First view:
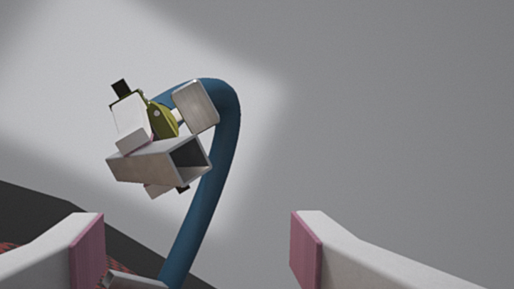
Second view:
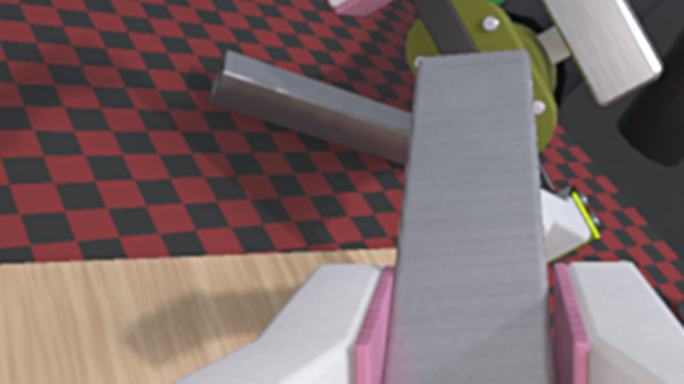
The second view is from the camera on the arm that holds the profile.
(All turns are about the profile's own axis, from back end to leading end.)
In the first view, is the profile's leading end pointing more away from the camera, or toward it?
Toward
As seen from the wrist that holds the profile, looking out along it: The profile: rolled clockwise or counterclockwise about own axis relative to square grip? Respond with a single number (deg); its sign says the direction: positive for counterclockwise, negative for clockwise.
5.1
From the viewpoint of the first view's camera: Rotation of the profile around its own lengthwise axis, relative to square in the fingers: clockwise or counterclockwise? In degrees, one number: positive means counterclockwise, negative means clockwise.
-5.1
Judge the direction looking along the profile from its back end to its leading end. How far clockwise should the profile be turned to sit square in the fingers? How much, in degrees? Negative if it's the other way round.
5.1
